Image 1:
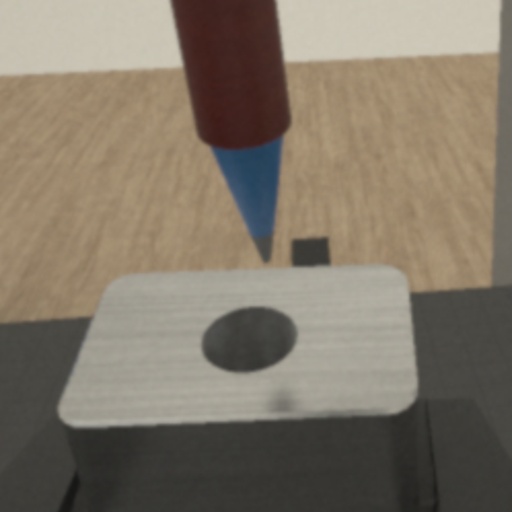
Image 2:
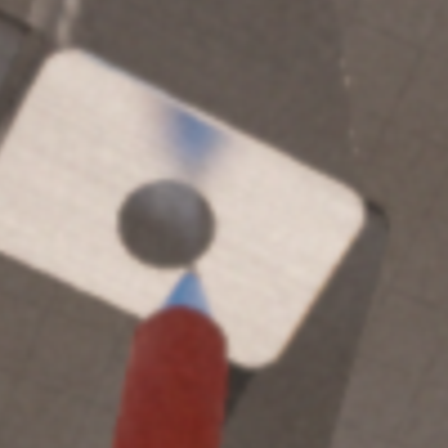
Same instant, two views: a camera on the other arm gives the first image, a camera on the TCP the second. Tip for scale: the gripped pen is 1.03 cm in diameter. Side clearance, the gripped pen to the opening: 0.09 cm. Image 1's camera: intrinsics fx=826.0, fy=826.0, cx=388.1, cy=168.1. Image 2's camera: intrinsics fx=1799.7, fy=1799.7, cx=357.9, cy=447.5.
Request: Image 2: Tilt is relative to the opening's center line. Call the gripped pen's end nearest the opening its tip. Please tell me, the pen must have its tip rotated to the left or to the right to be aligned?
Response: To the left.

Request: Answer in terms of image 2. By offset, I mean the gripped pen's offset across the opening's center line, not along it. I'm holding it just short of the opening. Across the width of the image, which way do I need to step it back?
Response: To the left.

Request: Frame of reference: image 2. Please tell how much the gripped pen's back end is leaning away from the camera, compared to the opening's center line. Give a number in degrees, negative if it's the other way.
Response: 0
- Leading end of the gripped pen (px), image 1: (266, 260)
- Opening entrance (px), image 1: (249, 338)
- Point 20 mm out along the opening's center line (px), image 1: (231, 206)
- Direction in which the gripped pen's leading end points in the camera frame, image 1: [0.05, 0.84, 0.54]
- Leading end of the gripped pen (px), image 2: (192, 267)
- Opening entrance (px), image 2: (166, 225)
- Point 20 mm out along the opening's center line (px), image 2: (159, 304)
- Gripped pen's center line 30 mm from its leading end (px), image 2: (172, 403)
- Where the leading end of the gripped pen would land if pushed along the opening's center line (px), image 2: (194, 226)
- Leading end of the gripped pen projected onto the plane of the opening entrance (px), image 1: (274, 328)
